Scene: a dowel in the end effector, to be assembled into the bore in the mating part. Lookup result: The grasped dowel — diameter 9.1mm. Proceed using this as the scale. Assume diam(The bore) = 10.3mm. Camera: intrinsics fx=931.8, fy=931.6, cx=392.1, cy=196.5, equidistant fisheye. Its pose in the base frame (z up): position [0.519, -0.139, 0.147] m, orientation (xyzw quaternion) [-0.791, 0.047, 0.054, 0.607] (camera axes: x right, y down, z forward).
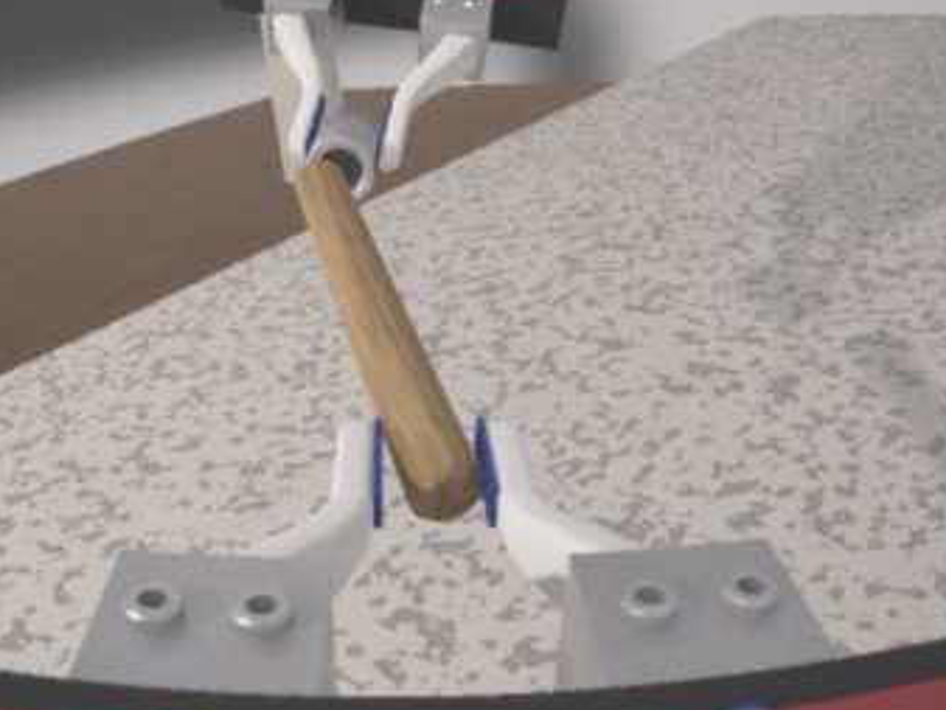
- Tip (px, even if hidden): (318, 179)
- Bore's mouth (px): (339, 172)
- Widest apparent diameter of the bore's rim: 48 px
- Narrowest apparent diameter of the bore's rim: 47 px
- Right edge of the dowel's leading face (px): (336, 177)
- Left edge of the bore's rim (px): (315, 172)
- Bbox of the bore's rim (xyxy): [315, 149, 363, 195]
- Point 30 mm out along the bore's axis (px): (331, 206)
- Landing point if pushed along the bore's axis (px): (328, 149)
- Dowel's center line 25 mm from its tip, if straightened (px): (306, 213)
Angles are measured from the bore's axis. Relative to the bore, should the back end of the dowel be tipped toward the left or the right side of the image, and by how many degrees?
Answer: Toward the left side, 14 degrees
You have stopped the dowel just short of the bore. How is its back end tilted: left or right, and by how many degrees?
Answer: Right, 14°
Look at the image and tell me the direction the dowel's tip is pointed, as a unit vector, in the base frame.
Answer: [-0.20, 0.95, 0.24]
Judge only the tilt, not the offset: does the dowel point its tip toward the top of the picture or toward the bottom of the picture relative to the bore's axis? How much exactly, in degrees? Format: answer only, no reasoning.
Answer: 13° up
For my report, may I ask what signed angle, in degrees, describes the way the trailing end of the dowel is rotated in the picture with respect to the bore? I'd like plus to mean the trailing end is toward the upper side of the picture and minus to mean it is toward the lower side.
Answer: -13°
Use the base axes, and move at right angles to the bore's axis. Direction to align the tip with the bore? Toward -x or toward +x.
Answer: +x
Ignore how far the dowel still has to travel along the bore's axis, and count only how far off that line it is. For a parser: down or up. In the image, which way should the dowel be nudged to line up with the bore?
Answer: down
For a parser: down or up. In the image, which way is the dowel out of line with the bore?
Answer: up
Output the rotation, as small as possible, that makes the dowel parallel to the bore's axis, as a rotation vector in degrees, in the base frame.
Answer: [-15, 0, -12]
